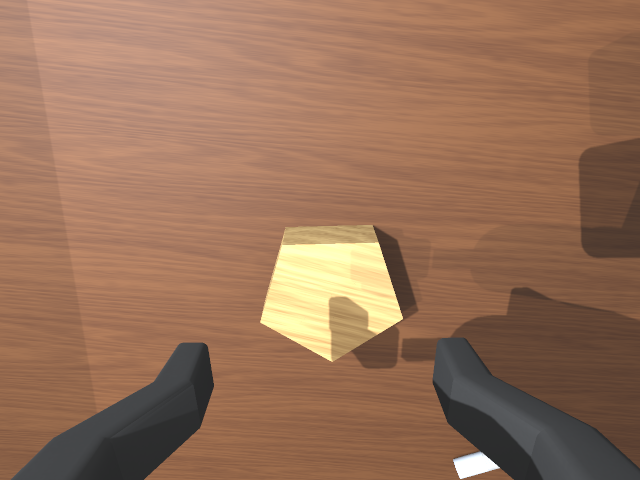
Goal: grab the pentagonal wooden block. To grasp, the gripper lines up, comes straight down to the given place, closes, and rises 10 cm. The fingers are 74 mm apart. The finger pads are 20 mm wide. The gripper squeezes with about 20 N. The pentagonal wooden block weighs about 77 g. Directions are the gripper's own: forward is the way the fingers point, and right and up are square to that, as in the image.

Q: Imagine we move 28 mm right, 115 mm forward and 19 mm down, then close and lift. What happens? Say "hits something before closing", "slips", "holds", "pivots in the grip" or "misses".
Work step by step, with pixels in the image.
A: Open fingertips: (306, 261) and (426, 258)
Their height above the table: 7 mm
Way in: a finger hits the pentagonal wooden block at (291, 292).
Answer: hits something before closing

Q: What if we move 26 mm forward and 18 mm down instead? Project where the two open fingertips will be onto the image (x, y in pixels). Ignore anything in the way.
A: (232, 356) and (412, 353)

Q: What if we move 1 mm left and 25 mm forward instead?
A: (224, 323) and (415, 319)

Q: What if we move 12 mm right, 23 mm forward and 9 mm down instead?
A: (258, 344) and (447, 341)

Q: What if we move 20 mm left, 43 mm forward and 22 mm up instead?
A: (180, 252) and (361, 249)

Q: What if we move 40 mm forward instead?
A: (234, 302) and (409, 298)

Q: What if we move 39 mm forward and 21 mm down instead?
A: (238, 343) and (406, 340)

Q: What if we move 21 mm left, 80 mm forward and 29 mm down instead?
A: (215, 308) and (351, 305)
